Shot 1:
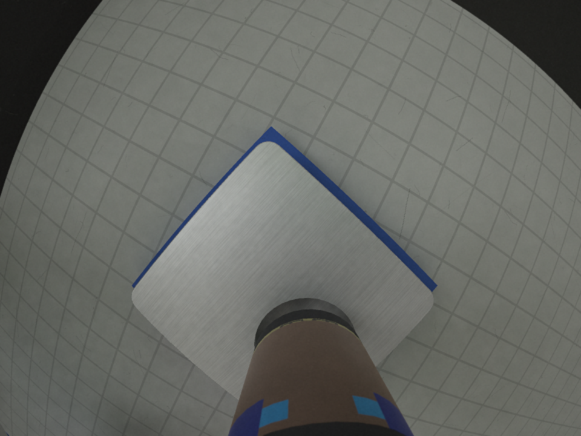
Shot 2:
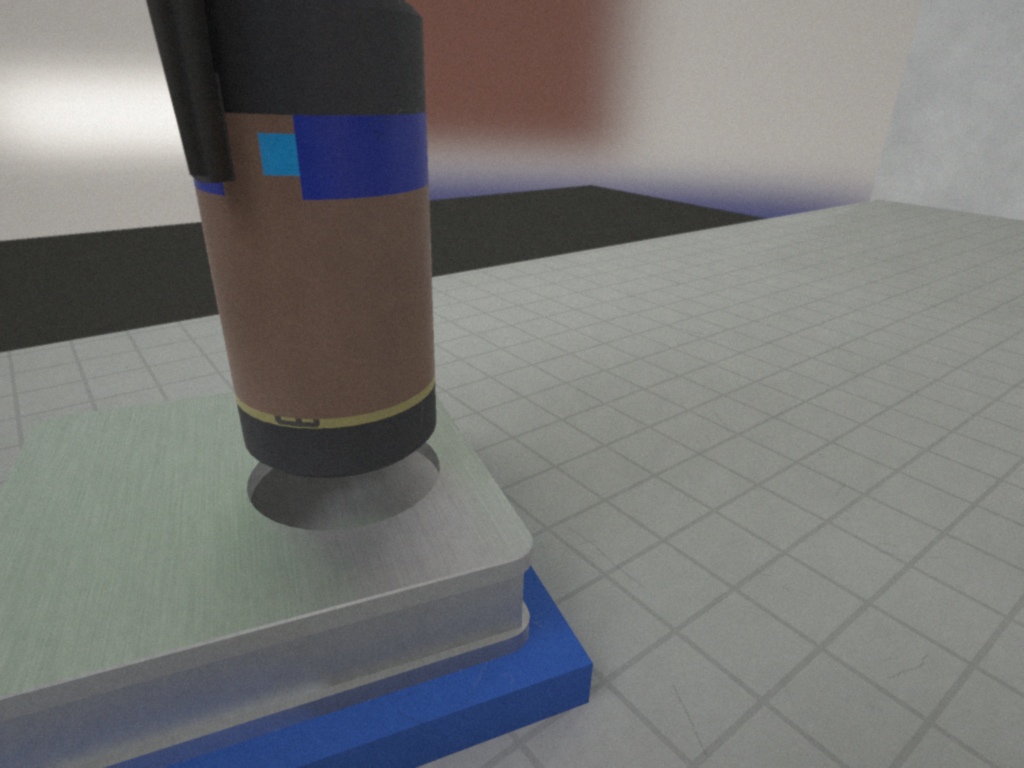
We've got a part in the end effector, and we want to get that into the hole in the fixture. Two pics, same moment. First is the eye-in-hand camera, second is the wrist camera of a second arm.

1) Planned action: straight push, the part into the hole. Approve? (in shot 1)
Yes. It's lined up and straight, so slide it straight in.
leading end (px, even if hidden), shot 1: [308, 357]
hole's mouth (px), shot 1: [305, 346]
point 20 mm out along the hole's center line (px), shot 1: [307, 367]
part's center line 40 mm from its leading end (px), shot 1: [314, 415]
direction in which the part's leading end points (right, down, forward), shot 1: [0.01, 0.01, 1.00]
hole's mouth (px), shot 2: [346, 470]
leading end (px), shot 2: [344, 430]
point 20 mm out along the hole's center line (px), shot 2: [338, 399]
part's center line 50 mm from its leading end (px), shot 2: [321, 220]
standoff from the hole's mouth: 11.3 mm
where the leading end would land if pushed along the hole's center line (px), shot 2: [348, 469]
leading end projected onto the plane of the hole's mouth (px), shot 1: [307, 346]
